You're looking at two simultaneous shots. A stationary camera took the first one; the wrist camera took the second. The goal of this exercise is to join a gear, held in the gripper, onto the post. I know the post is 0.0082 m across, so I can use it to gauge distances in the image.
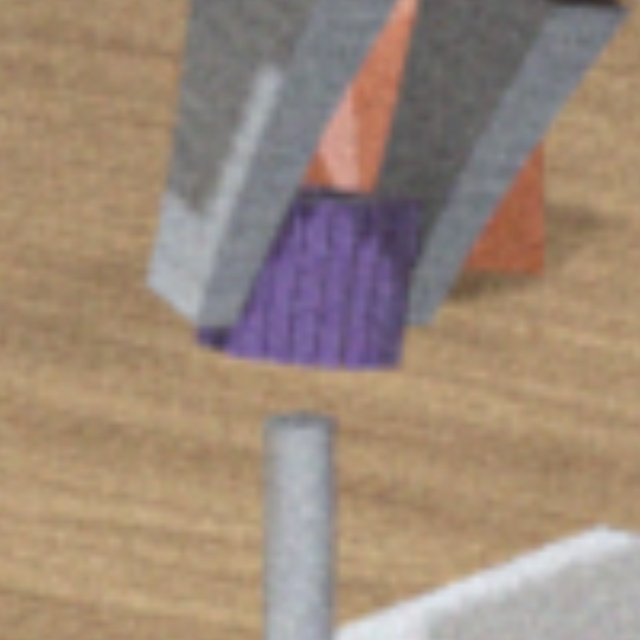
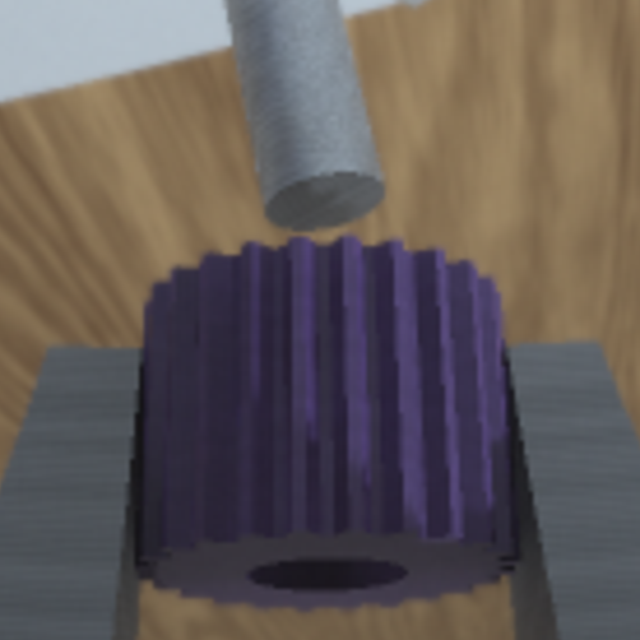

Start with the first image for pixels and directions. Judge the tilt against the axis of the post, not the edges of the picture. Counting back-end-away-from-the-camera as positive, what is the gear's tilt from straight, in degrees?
6.8 degrees

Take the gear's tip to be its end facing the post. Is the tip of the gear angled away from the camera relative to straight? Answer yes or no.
no

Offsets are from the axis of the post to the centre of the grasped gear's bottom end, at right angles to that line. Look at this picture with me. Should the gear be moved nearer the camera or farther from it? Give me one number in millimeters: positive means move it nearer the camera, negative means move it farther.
+2.5 mm

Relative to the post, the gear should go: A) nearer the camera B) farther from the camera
A

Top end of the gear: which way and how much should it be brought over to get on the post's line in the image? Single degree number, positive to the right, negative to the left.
-7.0°

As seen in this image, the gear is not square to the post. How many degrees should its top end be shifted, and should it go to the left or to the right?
7.0 degrees, to the left
